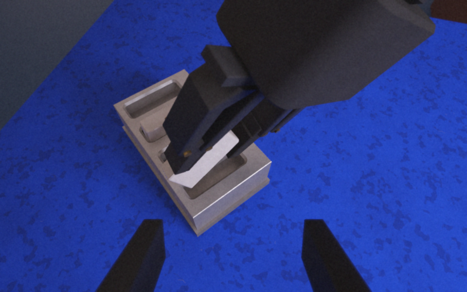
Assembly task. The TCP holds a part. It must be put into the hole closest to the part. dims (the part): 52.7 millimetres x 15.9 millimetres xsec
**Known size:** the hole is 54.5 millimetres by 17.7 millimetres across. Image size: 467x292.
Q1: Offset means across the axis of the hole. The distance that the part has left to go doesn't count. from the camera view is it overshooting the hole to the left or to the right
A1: to the left
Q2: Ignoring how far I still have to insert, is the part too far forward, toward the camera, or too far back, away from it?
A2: It's too far back.
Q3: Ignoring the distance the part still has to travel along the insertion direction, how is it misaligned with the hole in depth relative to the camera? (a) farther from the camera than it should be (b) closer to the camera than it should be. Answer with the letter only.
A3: a
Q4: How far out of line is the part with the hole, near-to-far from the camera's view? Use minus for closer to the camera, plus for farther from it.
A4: +2 mm
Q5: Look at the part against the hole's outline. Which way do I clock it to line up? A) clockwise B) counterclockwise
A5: B
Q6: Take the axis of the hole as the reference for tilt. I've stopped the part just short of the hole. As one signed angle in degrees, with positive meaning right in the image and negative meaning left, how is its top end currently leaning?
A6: -33.0°
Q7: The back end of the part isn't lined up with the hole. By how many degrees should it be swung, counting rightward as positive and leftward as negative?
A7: +33.0°
